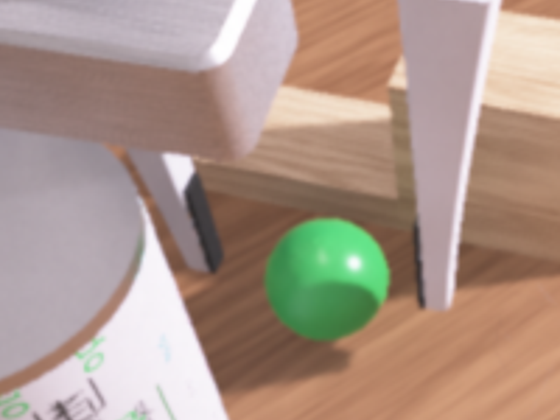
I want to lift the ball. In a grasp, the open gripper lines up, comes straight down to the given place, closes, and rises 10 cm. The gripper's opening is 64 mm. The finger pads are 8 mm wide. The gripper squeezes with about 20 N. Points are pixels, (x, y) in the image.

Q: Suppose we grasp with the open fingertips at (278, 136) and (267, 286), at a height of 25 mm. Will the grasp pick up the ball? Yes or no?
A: No
